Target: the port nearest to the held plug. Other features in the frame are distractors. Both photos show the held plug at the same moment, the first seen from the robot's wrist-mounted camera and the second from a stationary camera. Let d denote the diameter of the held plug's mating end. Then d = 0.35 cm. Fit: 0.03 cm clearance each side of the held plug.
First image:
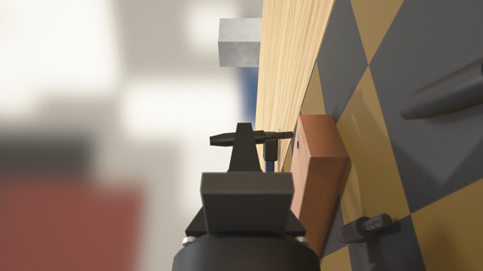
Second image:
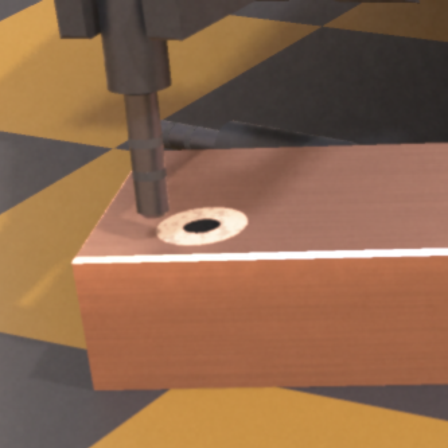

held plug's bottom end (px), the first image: (293, 134)
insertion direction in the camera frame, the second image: [0.06, 0.89, 0.45]
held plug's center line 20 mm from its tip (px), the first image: (251, 137)
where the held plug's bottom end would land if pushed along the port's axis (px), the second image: (157, 236)
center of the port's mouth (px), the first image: (297, 144)
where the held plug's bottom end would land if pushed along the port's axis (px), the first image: (298, 134)
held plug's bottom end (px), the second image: (153, 215)
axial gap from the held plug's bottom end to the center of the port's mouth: 2 mm
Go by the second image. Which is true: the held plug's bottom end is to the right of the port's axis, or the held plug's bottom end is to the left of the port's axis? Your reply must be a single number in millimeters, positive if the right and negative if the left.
-5
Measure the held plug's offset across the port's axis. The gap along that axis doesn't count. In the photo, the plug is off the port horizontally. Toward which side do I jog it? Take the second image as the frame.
The right side
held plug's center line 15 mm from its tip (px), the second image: (138, 76)
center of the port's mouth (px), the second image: (201, 226)
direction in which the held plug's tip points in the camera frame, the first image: [0.99, -0.08, 0.07]
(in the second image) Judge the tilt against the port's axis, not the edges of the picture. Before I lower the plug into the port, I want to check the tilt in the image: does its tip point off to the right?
No
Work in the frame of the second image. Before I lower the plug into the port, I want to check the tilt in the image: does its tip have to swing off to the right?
Yes
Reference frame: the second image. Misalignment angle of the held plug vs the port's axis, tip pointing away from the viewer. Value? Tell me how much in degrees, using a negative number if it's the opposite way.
-6
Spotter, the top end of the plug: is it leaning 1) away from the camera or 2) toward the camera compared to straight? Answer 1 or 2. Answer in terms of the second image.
1
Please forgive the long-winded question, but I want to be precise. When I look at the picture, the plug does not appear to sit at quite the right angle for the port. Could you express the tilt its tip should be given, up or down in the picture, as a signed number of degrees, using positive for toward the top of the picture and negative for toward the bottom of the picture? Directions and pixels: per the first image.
-4°
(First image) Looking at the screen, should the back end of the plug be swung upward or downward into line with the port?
upward
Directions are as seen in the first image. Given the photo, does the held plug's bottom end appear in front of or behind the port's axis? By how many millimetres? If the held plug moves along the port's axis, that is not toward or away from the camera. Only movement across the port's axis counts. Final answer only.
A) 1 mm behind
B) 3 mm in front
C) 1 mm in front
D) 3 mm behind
C
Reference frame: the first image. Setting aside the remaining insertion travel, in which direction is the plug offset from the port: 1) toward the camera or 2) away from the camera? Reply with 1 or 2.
1
